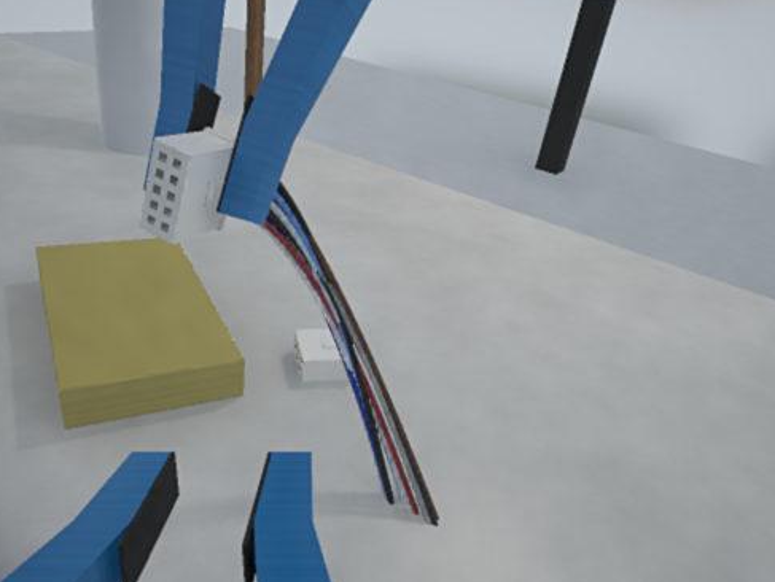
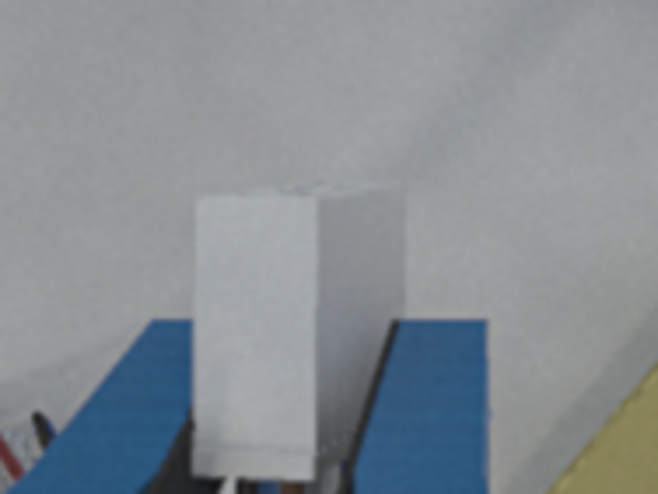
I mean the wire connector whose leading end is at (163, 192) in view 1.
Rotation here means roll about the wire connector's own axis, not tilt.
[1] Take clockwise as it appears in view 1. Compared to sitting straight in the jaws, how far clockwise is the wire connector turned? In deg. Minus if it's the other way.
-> 9.4

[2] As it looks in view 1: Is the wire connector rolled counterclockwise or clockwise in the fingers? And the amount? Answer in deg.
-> clockwise, 9.4°

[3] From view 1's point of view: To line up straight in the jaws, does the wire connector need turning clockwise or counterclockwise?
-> counterclockwise

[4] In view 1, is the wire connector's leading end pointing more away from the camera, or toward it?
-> toward

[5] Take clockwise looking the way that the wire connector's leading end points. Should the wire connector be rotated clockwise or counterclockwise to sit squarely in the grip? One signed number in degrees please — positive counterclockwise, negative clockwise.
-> -9.4
